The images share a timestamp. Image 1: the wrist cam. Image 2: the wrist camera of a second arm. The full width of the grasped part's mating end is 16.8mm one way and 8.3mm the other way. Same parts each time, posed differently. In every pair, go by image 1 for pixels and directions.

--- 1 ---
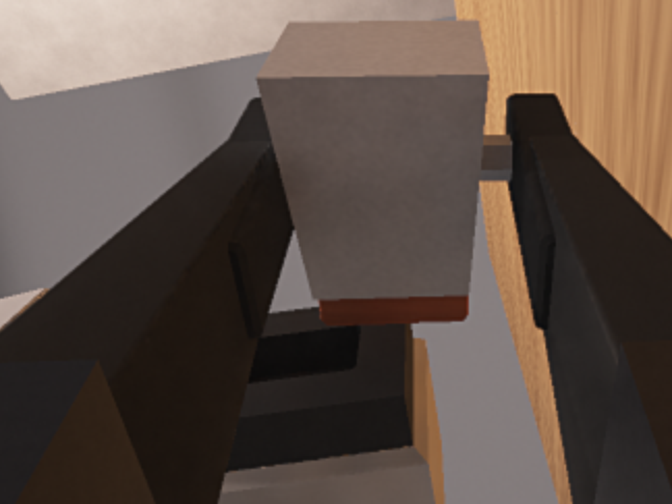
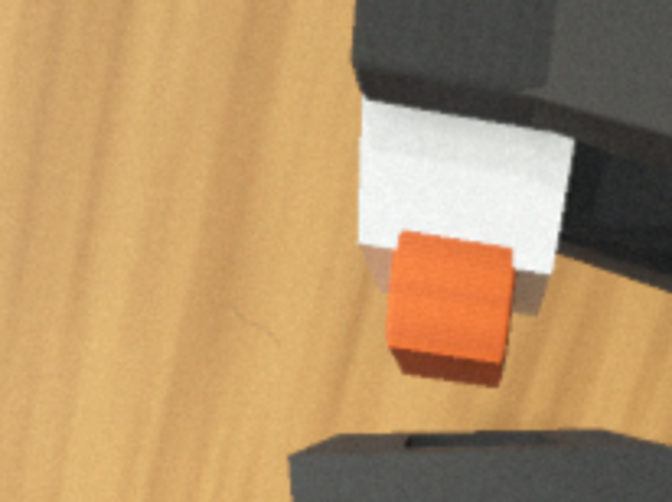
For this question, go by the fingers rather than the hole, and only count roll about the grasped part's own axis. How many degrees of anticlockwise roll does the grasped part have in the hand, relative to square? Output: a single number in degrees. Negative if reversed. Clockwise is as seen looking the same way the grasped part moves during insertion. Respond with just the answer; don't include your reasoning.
0

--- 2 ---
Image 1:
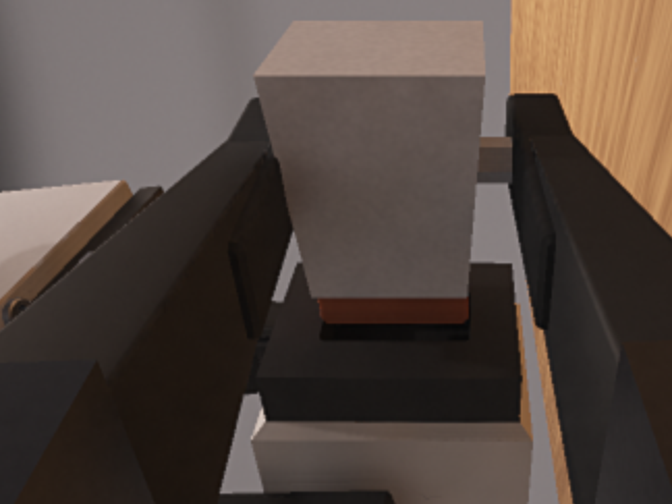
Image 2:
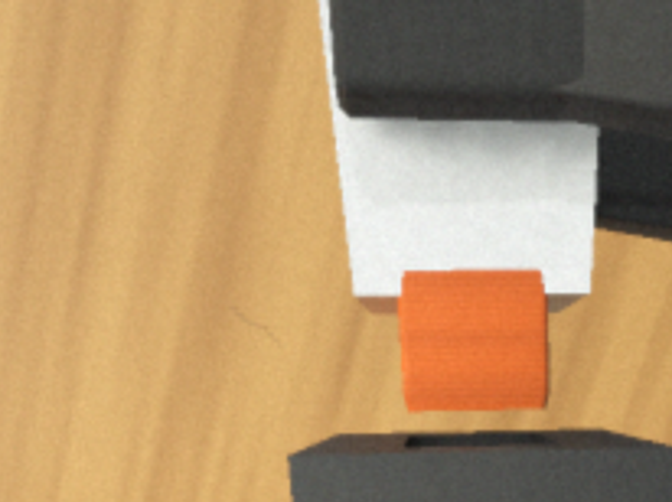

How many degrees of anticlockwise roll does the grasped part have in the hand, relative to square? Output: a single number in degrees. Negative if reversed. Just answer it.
-3

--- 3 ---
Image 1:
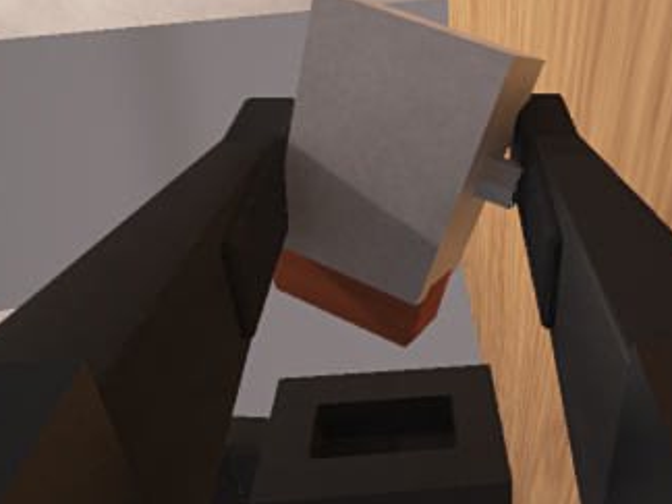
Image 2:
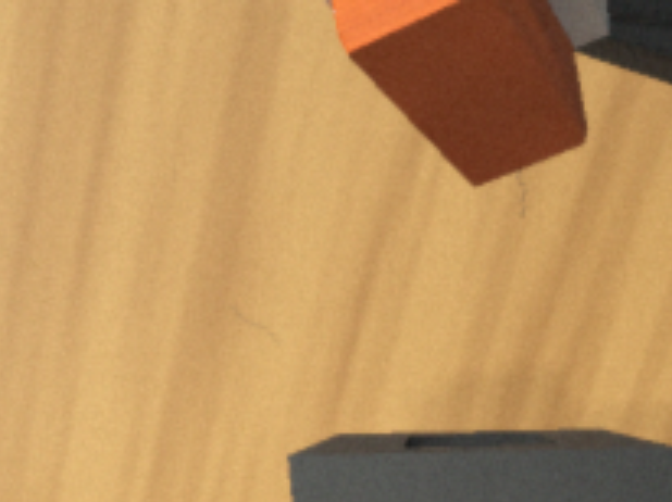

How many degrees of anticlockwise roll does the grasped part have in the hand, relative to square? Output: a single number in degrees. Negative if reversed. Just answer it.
-20

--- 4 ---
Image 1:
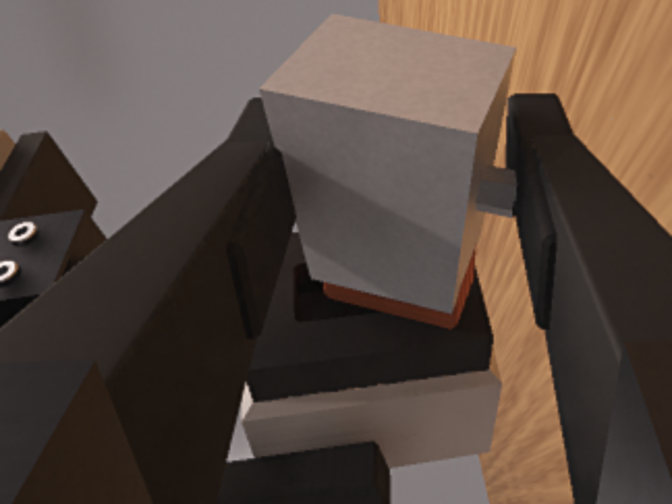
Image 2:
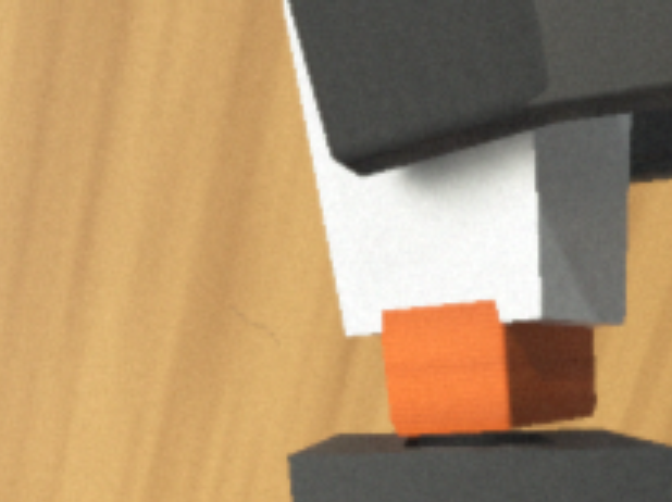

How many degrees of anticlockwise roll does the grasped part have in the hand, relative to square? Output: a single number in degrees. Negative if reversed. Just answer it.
-18

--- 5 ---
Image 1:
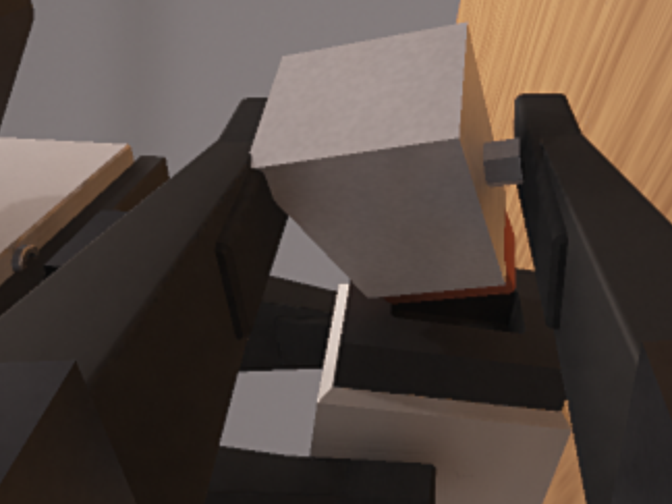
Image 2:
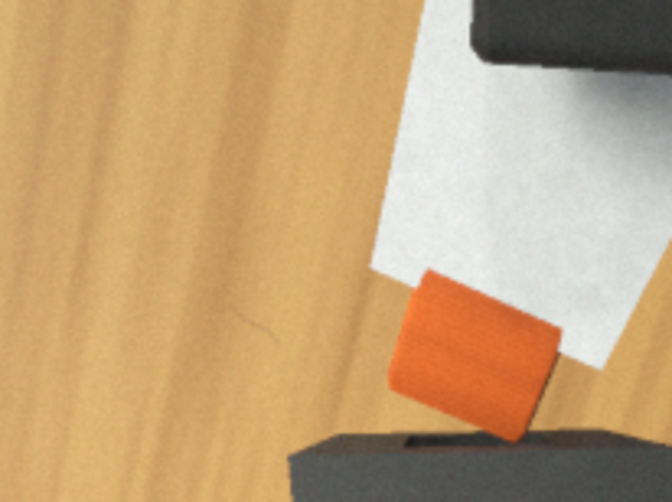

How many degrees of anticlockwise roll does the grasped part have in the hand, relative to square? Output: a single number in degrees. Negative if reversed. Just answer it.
-5

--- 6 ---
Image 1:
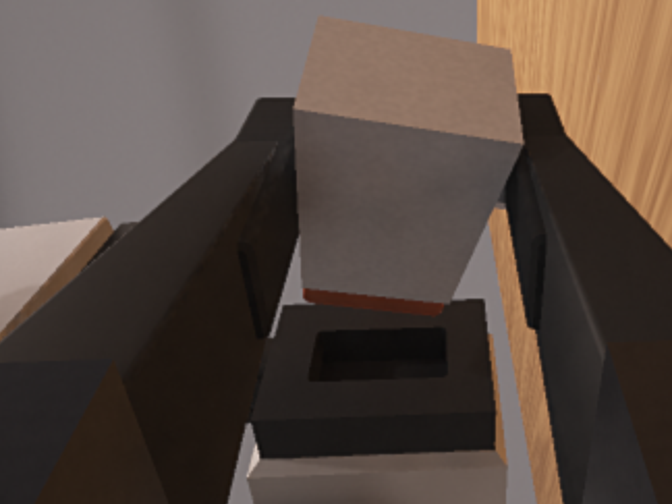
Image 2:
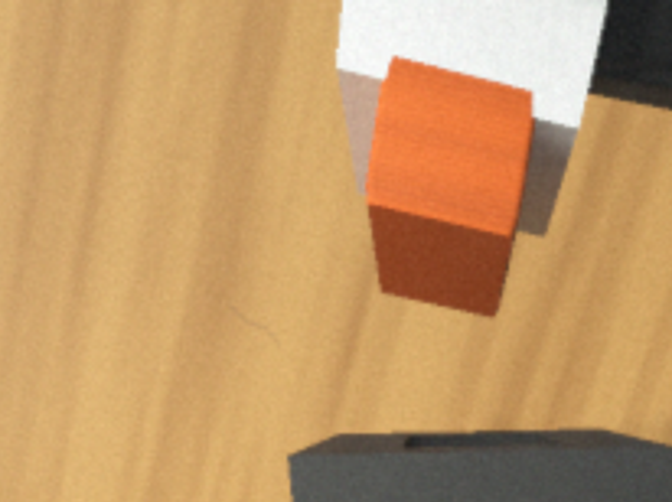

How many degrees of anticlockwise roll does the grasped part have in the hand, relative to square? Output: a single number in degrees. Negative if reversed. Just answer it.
-1
